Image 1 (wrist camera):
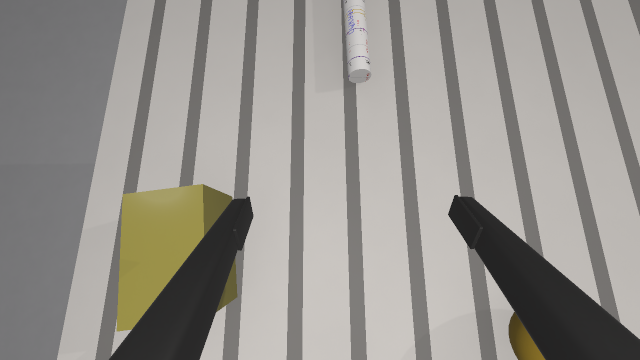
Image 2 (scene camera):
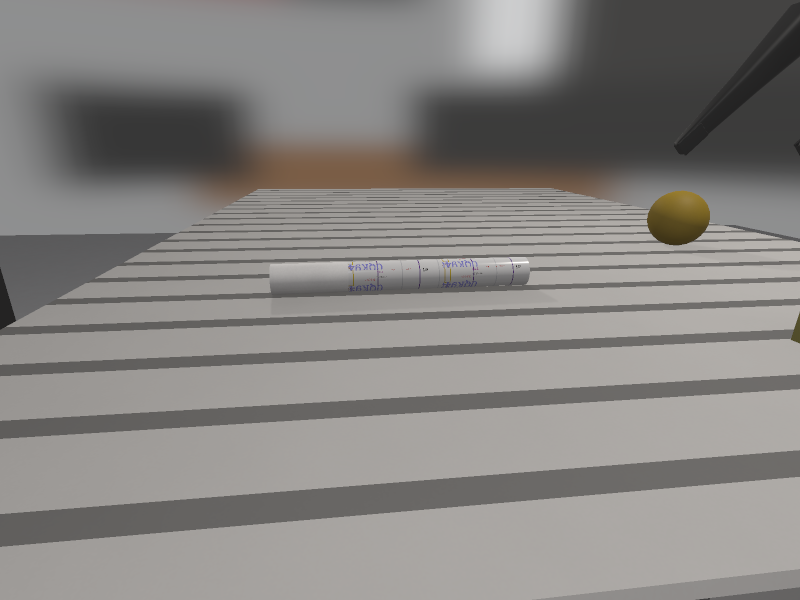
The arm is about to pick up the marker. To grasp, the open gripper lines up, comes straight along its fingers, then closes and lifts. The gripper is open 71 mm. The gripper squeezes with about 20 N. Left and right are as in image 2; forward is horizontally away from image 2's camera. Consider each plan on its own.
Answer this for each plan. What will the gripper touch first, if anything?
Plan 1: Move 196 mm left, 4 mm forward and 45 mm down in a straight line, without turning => Nothing
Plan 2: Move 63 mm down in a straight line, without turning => Nothing
